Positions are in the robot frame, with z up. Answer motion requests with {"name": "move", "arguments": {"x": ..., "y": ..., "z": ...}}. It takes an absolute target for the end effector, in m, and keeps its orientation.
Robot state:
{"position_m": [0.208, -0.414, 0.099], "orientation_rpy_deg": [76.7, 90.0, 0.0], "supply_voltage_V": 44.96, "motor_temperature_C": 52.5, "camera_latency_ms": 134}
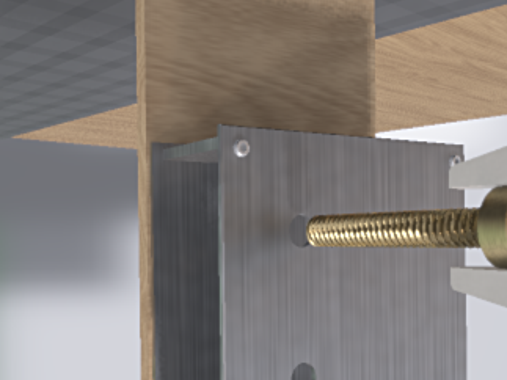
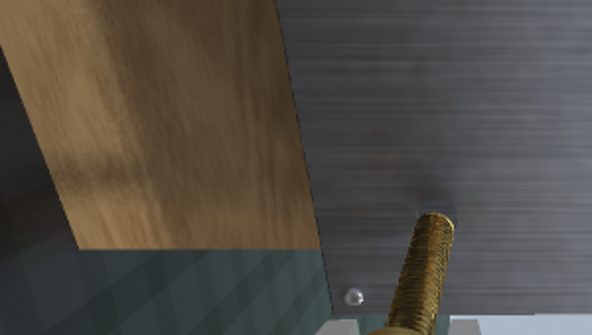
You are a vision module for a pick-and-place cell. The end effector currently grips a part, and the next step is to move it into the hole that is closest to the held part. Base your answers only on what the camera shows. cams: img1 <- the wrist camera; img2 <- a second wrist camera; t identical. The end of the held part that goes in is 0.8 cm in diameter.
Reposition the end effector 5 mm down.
{"name": "move", "arguments": {"x": 0.208, "y": -0.414, "z": 0.094}}
